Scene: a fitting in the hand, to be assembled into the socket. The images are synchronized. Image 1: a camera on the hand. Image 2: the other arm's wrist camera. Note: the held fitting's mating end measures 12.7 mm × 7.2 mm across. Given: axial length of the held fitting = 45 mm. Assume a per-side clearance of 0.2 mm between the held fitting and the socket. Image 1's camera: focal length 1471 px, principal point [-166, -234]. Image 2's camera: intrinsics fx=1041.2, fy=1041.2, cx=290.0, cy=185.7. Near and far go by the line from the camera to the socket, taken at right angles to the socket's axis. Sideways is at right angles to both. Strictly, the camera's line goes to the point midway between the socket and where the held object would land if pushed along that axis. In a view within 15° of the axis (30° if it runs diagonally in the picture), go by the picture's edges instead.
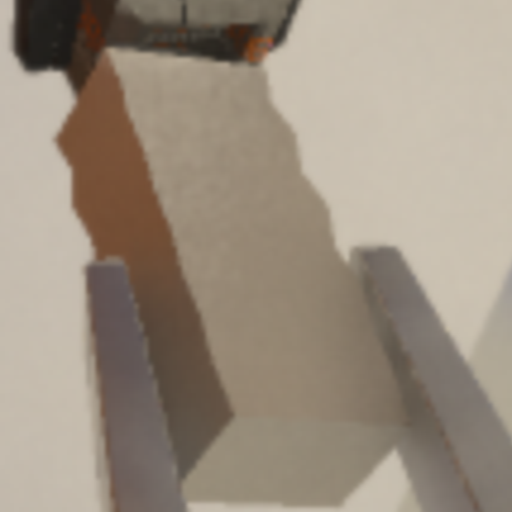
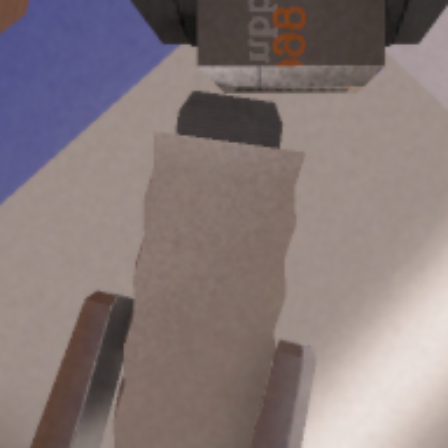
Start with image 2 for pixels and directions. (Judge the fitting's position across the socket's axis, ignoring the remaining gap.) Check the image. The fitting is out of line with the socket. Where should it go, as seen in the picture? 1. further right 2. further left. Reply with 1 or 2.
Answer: 1
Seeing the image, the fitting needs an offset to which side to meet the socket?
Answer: The right
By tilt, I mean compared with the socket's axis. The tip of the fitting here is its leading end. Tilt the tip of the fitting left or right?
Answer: Left
